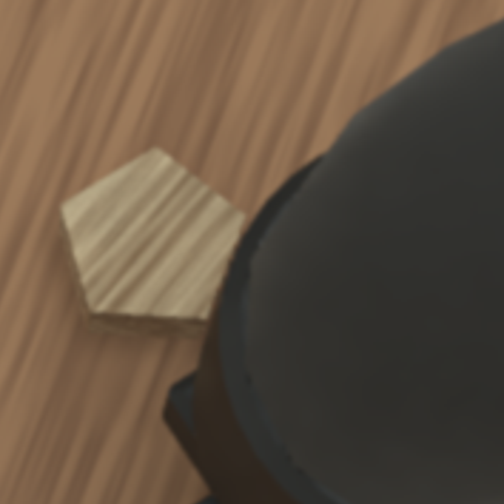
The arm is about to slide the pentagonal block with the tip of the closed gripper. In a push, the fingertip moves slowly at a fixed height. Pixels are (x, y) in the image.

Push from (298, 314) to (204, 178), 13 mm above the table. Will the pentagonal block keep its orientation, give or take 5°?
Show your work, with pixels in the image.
In the image, it goes mostly up.
The center of mass is at (149, 250). Projected to the push's height, it's at (150, 246).
The push's line passes right of the center of mass.
Pushing up, right of the center of mass, turns it counterclockwise.
Answer: No
